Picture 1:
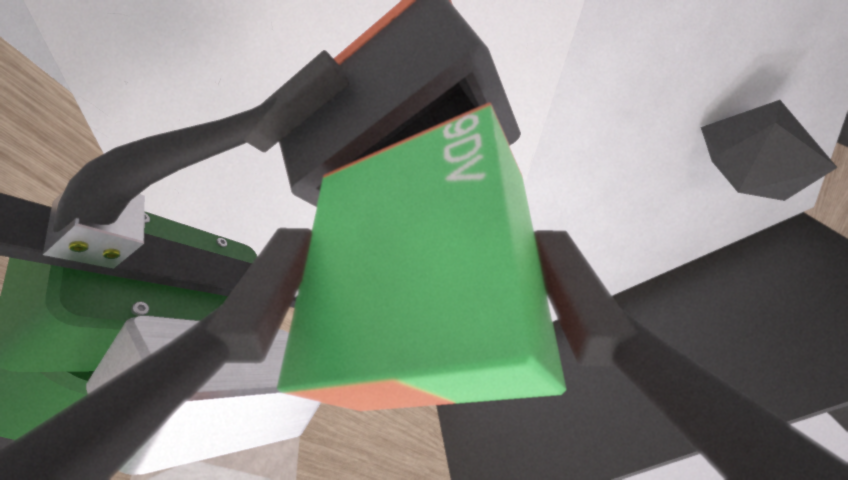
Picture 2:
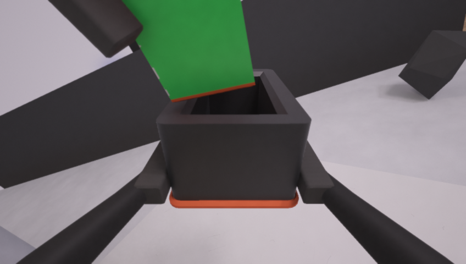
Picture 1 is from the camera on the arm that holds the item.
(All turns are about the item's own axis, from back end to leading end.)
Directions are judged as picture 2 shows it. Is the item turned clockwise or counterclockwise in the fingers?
Counterclockwise

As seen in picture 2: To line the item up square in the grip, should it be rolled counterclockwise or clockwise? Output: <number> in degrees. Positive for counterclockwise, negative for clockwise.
-29

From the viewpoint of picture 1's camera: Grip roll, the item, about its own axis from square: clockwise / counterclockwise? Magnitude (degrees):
29° counterclockwise

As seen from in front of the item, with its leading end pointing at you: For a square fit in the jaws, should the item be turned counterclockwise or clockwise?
Counterclockwise
